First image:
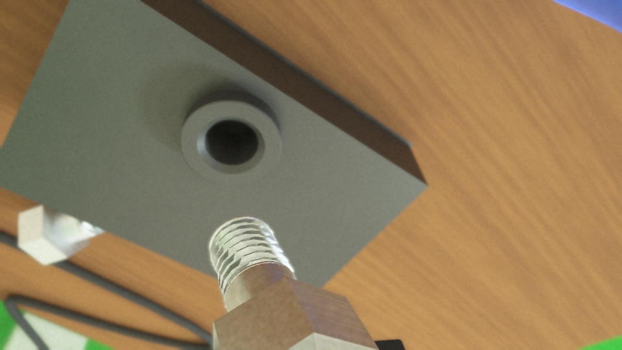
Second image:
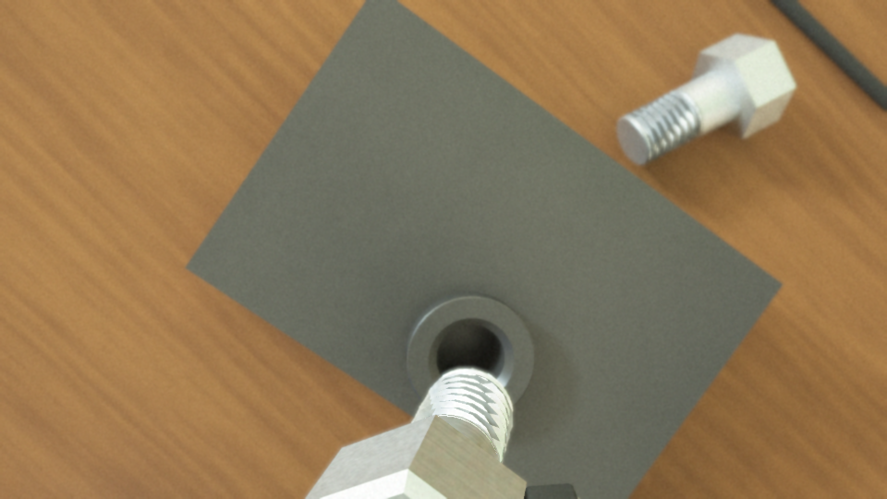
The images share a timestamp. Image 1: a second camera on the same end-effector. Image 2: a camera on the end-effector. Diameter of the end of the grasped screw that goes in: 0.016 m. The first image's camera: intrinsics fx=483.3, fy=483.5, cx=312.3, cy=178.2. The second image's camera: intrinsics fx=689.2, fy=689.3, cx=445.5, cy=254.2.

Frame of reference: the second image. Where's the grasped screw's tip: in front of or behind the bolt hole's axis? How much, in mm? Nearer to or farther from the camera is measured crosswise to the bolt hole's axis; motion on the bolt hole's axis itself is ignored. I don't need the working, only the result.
In front, 3.4 mm
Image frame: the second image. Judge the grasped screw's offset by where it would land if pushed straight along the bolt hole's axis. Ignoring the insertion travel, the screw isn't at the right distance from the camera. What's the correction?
Move it farther from the camera.
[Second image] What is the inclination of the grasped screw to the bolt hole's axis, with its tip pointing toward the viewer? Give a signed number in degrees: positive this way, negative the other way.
1.5
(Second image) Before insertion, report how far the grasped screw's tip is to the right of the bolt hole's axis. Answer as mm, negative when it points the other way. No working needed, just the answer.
-3.5
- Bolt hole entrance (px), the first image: (231, 146)
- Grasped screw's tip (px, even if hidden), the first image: (240, 242)
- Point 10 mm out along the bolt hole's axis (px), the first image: (229, 164)
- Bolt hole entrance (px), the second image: (471, 360)
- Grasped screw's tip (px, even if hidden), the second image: (470, 408)
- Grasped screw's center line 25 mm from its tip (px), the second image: (439, 483)
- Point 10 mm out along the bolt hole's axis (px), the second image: (476, 372)
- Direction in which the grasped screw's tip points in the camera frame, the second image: [0.21, -0.22, 0.95]
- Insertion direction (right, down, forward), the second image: [-0.07, -0.10, 0.99]
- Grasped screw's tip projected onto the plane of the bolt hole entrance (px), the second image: (453, 352)
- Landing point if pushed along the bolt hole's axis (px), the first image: (246, 152)
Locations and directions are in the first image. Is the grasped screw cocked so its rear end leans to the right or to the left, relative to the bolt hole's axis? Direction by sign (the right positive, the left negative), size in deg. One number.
14.9
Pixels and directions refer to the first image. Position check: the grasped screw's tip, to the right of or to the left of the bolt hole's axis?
Right
